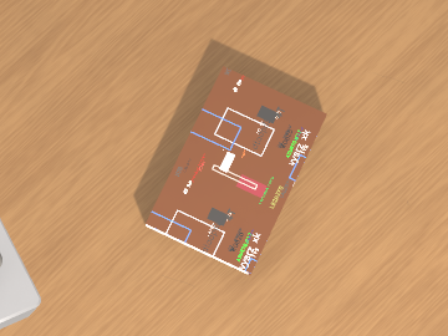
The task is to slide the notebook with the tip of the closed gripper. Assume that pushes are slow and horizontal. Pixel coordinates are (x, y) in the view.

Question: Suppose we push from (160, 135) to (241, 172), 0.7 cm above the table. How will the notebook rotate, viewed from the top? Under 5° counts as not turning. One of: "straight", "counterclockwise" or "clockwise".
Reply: straight
